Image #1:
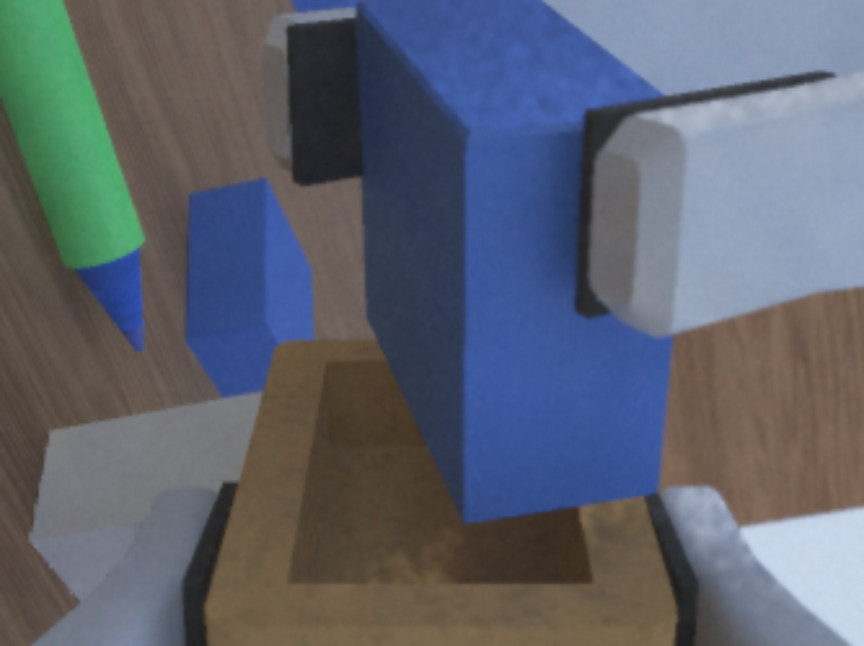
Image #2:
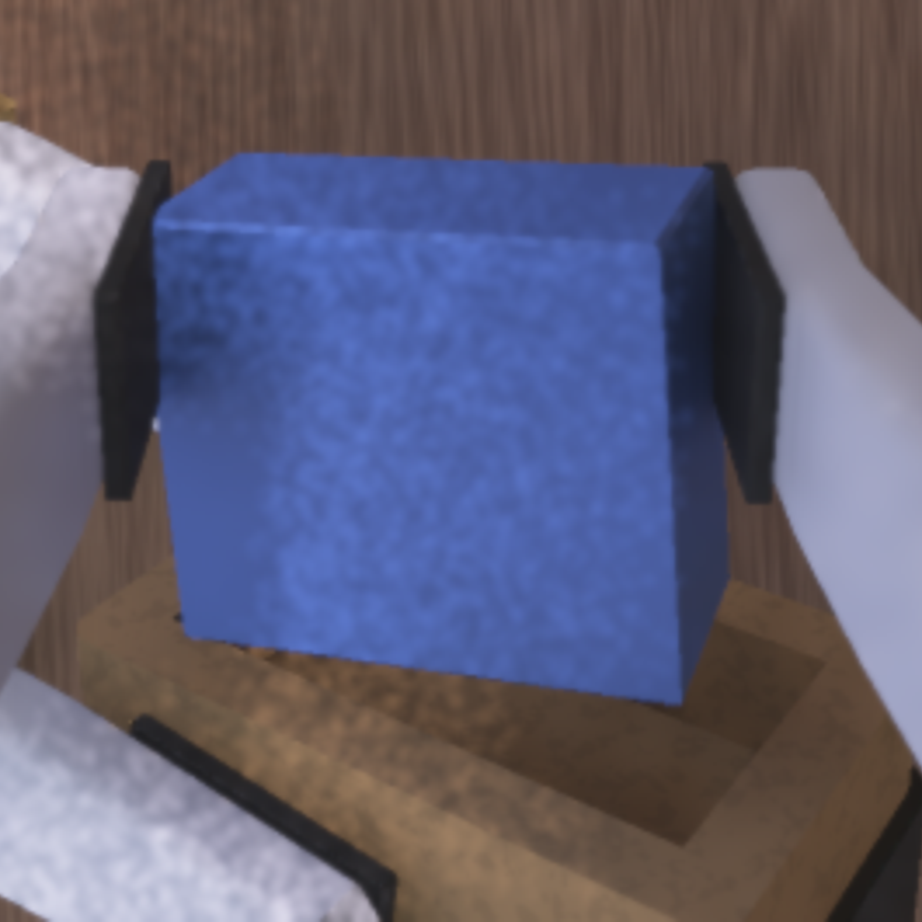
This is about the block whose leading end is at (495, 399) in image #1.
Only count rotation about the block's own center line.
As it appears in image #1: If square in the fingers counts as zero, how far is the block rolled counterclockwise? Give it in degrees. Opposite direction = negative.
-20
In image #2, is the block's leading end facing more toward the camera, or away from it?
away
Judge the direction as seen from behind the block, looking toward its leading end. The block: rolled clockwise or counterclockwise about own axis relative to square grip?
clockwise
